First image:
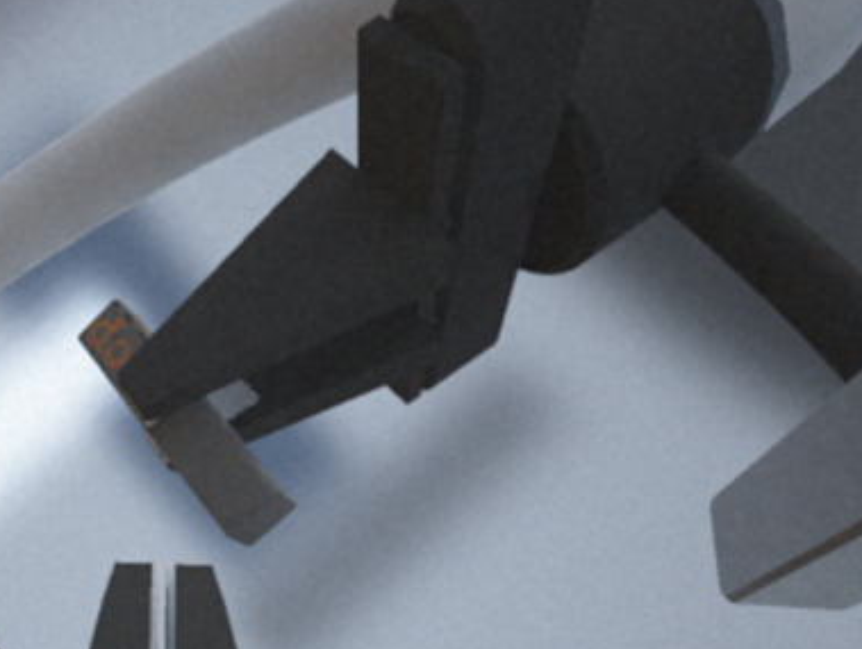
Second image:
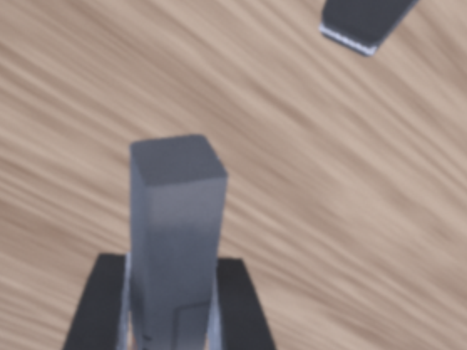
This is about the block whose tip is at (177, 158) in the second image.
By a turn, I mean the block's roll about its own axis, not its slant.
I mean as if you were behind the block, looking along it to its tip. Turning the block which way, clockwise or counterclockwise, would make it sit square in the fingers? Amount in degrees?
Counterclockwise, 16°

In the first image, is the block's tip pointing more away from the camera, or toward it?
Toward

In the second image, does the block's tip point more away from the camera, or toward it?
Toward
